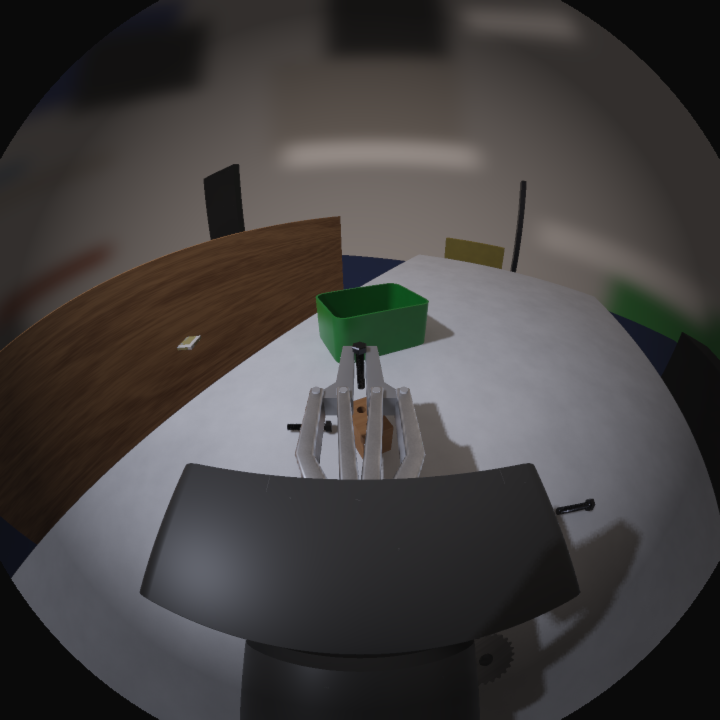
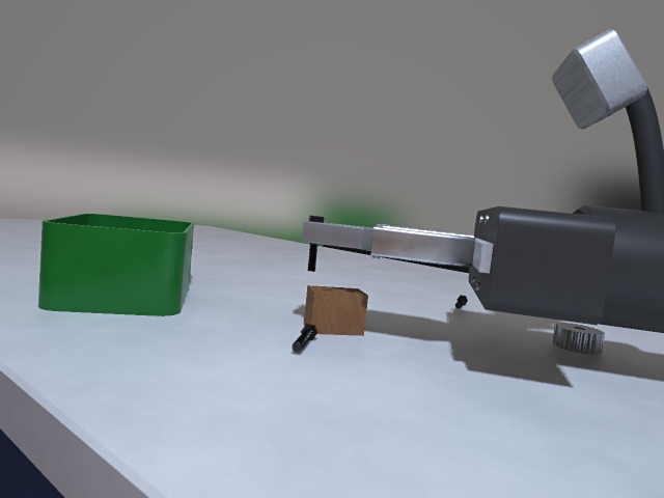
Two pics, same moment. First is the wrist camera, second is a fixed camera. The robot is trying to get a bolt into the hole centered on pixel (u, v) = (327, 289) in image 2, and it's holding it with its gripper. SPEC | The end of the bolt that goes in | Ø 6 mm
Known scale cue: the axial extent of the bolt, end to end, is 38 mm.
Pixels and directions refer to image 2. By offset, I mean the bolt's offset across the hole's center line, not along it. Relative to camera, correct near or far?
Near

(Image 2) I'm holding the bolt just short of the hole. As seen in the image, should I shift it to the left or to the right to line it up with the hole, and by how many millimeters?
To the right, 12.3 mm

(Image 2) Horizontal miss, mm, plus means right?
-12.3 mm

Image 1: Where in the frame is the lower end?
(361,387)

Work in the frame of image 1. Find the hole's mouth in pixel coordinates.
(361,409)

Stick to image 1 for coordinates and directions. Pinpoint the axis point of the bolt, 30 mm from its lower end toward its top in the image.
(359,354)

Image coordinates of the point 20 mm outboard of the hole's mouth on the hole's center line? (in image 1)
(361,389)

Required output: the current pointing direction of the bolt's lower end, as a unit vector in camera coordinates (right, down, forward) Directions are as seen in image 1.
[0.04, 0.83, 0.56]

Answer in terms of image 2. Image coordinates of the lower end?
(311,270)

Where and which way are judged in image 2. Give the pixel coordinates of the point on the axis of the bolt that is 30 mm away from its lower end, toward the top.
(315,227)

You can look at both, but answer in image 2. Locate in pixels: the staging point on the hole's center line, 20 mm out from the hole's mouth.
(330,261)

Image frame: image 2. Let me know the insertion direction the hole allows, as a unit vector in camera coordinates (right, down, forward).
[-0.10, 0.99, 0.09]

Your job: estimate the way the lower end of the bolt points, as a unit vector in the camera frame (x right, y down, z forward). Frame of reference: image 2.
[-0.10, 0.99, 0.11]

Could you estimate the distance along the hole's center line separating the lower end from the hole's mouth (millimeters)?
11.6 mm

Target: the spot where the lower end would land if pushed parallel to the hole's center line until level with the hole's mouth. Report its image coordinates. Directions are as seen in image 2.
(309,287)

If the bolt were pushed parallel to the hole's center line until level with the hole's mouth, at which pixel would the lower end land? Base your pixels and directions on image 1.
(361,398)
